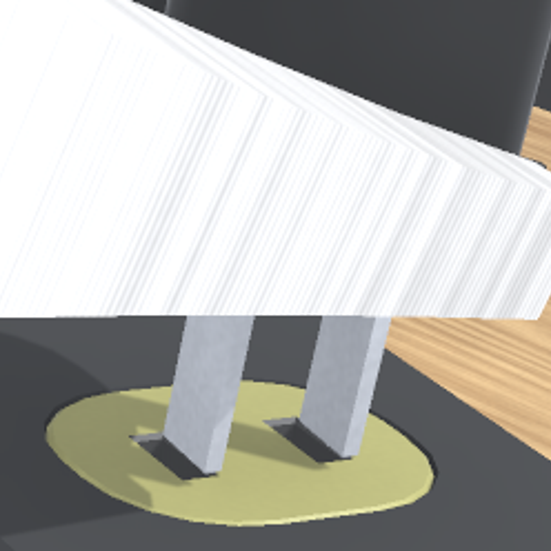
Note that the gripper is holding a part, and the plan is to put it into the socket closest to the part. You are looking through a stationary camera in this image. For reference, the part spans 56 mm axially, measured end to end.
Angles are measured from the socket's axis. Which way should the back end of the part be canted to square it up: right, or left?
It should be canted left.

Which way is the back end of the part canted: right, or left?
It's canted right.

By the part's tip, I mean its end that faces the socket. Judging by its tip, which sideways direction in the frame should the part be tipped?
Right

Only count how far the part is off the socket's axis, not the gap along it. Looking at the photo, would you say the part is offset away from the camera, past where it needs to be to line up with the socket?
No

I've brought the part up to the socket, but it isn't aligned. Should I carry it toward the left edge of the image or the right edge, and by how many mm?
The left edge, 1.5 mm

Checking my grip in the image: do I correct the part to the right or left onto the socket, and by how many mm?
Left, 1.5 mm

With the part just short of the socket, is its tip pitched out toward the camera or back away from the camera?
Back away from the camera

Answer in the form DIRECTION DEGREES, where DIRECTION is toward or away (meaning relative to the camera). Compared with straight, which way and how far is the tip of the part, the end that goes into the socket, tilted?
away 2
